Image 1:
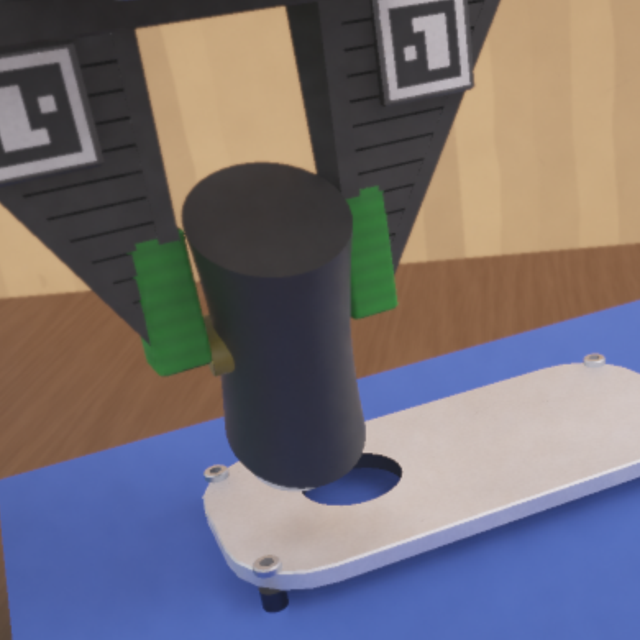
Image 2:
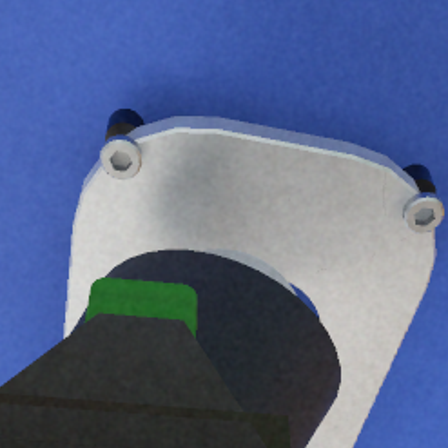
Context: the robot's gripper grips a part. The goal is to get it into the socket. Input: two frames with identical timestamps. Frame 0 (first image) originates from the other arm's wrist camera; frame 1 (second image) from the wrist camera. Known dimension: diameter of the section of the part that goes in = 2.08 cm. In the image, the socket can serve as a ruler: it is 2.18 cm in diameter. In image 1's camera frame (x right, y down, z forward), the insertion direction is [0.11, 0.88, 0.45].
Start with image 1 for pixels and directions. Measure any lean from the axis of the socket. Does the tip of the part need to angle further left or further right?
Further right
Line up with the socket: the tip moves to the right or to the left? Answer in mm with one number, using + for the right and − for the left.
9.6
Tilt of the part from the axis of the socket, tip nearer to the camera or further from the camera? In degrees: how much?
19 degrees further
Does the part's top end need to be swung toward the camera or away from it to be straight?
The top end needs to be swung away from the camera.
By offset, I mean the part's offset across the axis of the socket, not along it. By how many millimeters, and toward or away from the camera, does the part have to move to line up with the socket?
8.0 mm away from the camera.
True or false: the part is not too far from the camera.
True
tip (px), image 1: (299, 453)
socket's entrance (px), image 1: (351, 478)
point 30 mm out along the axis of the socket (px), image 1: (329, 347)
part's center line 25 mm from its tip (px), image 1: (286, 358)
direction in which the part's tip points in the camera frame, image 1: [0.00, 0.70, 0.71]
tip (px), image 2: (232, 318)
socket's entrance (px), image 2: (249, 334)
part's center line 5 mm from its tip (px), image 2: (220, 337)
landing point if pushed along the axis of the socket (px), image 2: (230, 267)
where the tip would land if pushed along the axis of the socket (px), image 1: (309, 505)
